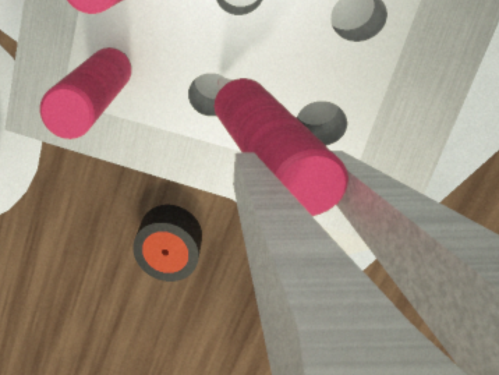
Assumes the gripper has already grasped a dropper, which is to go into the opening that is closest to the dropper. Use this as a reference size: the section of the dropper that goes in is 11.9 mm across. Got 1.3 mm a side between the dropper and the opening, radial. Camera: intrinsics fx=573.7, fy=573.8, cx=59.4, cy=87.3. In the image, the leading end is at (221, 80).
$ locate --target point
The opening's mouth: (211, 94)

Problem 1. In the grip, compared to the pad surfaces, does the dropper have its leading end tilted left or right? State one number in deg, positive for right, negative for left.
0
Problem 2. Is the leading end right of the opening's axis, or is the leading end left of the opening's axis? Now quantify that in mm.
Right, 2.0 mm
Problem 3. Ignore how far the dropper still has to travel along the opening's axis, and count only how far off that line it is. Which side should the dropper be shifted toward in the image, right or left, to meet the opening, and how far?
Left, 2.0 mm
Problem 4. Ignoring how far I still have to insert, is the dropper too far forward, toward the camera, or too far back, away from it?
It's too far forward.
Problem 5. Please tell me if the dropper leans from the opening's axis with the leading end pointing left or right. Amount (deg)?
Left, 18°
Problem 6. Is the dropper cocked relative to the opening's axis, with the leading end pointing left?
Yes
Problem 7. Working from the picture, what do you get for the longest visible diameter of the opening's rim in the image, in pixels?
47 px
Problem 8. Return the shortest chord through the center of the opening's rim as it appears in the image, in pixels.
43 px
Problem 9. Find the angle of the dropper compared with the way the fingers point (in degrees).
0°
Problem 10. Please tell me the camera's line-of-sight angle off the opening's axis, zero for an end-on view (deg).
17°
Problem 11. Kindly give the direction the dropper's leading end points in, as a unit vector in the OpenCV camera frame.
[0.01, -0.31, 0.95]
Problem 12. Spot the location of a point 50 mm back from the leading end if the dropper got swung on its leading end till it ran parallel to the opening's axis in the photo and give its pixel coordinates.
(208, 135)
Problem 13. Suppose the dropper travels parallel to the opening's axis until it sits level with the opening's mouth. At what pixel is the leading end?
(222, 78)
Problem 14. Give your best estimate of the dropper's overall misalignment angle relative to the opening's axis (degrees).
18°
